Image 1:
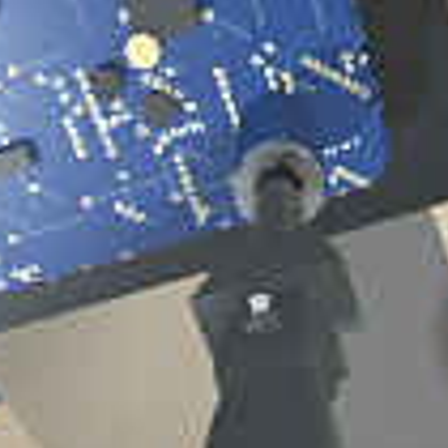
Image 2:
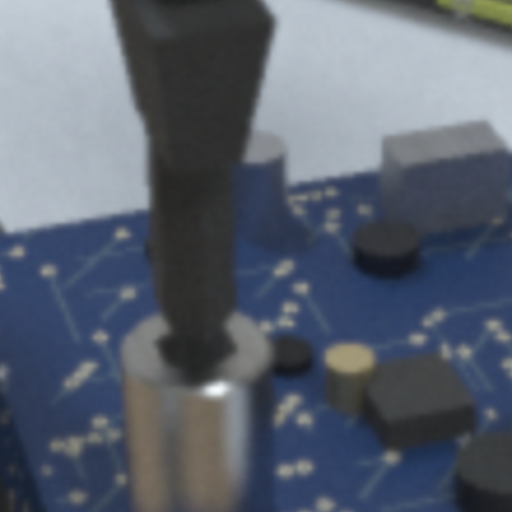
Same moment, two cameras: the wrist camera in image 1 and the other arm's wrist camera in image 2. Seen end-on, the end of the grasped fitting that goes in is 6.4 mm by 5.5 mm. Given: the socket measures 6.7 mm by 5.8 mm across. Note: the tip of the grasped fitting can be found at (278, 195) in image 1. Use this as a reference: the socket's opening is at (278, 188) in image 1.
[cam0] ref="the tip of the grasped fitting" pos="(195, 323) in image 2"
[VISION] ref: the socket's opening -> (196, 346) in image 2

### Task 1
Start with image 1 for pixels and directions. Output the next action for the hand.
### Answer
It's lined up and straight, so slide it straight in.
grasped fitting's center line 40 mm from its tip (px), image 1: (277, 375)
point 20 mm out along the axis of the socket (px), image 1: (278, 266)
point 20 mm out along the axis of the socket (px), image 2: (188, 110)
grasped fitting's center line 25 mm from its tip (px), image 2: (183, 21)
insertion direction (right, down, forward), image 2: [0.03, 0.91, 0.41]
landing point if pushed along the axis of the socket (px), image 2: (196, 346)
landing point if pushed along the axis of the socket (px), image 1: (278, 188)
